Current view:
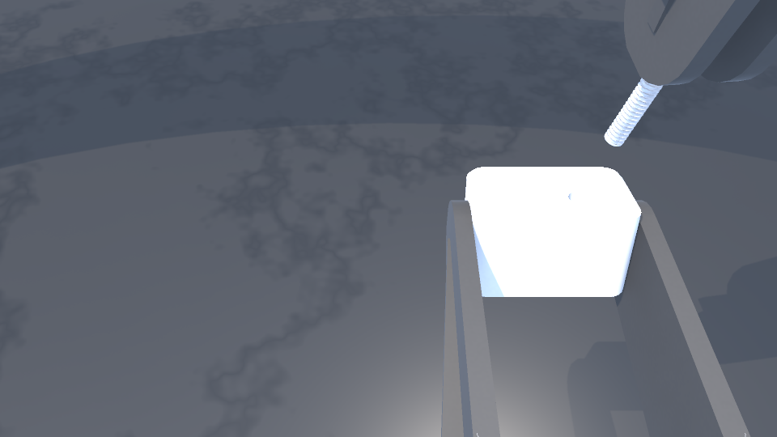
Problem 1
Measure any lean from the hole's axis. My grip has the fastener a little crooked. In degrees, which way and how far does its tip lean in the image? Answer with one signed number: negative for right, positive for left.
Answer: 18°
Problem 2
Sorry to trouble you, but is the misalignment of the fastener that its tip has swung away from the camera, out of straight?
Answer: Yes
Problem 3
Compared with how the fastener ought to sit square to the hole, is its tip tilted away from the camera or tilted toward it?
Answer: Away from the camera
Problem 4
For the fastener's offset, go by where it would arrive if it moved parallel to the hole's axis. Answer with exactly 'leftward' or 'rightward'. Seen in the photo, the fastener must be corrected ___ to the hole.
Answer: leftward
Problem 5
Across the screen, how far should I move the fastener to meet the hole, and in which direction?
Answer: 4.1 mm to the left
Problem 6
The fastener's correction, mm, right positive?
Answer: -4.1 mm
